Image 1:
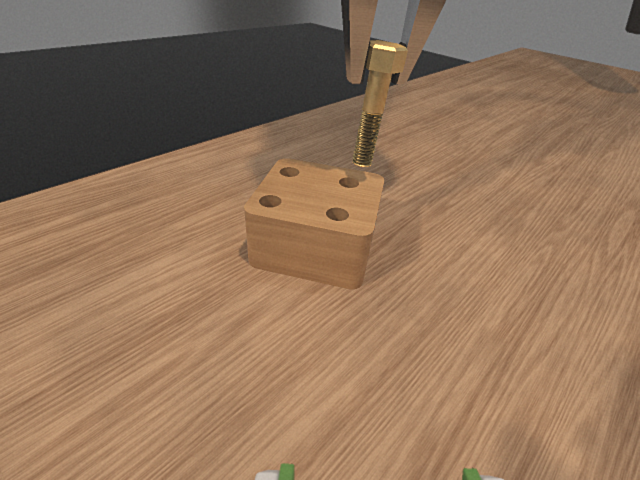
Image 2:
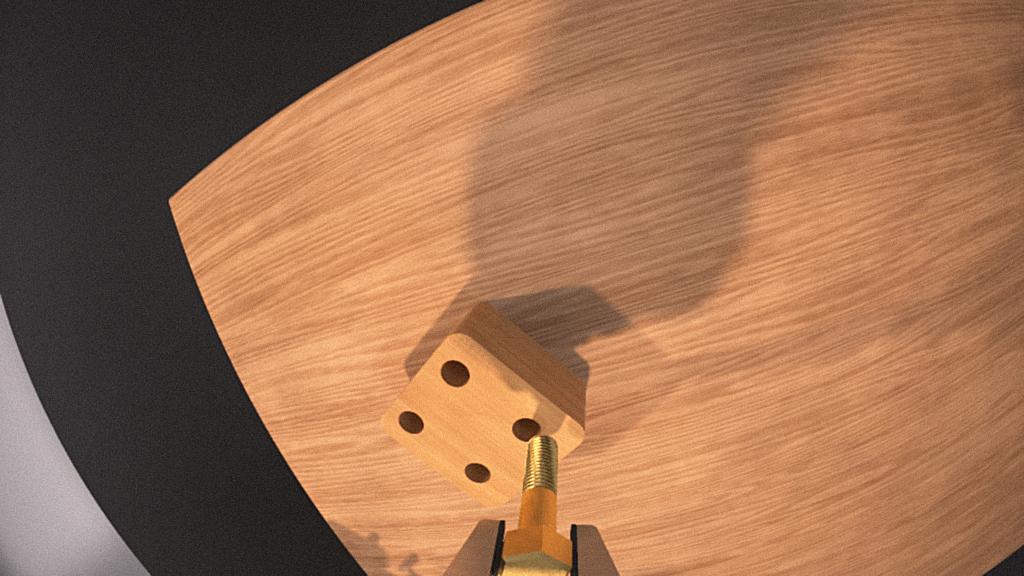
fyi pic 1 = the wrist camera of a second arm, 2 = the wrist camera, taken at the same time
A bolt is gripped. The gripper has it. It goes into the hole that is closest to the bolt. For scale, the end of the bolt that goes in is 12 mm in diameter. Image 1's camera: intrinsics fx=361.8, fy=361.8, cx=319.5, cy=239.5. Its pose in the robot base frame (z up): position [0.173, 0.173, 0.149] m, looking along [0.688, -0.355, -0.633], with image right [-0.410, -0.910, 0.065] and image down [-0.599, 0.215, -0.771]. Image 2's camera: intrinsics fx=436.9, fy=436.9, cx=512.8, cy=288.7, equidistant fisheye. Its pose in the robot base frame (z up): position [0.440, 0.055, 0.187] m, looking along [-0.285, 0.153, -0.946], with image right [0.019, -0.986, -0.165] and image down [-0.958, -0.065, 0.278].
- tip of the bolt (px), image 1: (361, 163)
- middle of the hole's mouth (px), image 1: (348, 182)
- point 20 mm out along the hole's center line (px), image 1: (353, 151)
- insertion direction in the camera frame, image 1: [-0.07, 0.77, 0.63]
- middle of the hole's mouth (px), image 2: (526, 430)
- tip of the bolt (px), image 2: (542, 446)
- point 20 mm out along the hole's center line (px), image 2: (519, 460)
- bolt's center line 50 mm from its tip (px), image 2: (535, 542)
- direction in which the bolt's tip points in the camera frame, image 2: [0.10, -0.27, 0.96]
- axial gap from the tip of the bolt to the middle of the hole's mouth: 11.3 mm
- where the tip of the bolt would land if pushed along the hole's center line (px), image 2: (545, 429)
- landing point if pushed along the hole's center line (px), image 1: (359, 179)
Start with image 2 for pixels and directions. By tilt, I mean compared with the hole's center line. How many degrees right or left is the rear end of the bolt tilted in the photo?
4° right.
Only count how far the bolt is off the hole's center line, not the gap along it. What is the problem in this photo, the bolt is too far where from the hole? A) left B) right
B
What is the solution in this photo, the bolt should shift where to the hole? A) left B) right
A
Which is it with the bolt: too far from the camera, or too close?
Too close to the camera, 2.2 mm.
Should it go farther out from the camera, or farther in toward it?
Farther out from the camera, 2.2 mm.
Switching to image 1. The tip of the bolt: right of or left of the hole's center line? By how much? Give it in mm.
right, 5.9 mm
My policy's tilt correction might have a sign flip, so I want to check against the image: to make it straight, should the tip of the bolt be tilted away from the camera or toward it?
The tip should be tilted away from the camera.
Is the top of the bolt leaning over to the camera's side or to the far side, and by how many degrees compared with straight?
To the far side, 3 degrees.
